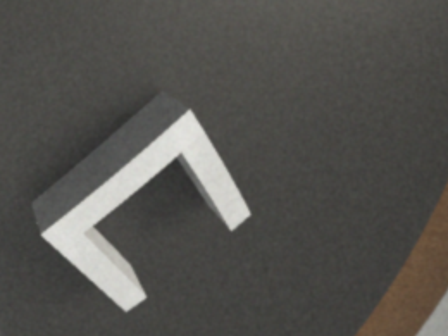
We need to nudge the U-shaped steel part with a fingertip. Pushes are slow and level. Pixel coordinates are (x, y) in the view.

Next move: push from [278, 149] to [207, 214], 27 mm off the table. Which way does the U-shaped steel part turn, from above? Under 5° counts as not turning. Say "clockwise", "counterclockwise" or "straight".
clockwise
